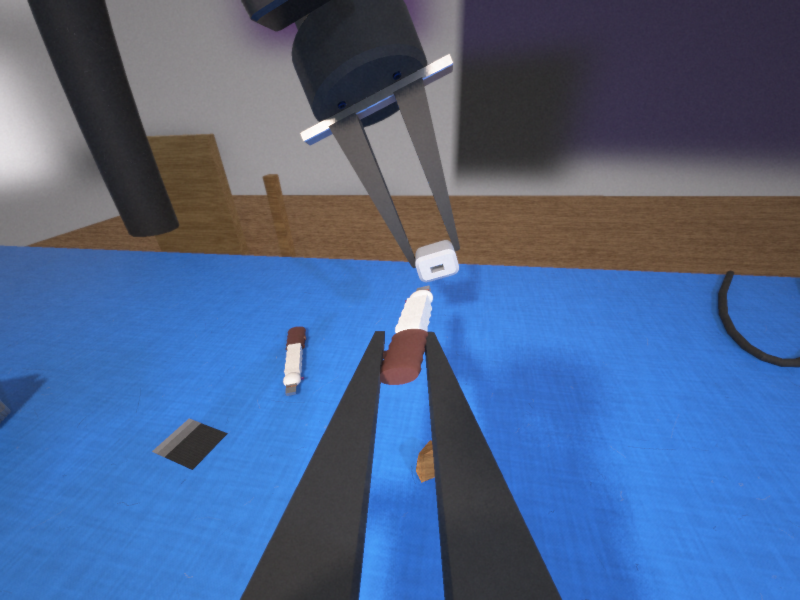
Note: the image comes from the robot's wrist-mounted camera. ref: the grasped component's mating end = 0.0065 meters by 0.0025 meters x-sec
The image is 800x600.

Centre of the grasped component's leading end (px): (424, 288)
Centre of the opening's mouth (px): (437, 268)
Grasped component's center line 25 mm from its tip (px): (417, 310)
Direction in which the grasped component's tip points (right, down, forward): [0.18, -0.41, 0.90]
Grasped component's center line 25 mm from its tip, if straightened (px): (424, 311)
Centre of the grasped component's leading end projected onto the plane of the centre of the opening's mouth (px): (423, 271)

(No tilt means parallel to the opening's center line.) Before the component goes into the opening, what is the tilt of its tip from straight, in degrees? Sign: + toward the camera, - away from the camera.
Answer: -1.5°

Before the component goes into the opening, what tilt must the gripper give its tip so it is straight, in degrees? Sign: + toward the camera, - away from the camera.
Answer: +1.5°

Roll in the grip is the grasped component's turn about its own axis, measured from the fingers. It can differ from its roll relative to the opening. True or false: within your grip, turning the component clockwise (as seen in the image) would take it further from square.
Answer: False

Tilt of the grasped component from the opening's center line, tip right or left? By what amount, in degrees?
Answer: 7.0 degrees right

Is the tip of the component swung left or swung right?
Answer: It's swung right.

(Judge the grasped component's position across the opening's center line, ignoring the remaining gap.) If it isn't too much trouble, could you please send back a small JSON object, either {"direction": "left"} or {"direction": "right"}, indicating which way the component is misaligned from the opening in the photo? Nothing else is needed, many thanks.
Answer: {"direction": "left"}

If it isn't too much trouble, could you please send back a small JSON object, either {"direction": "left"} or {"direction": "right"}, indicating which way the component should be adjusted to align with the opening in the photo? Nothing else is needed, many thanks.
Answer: {"direction": "right"}
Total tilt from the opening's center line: 7.2 degrees
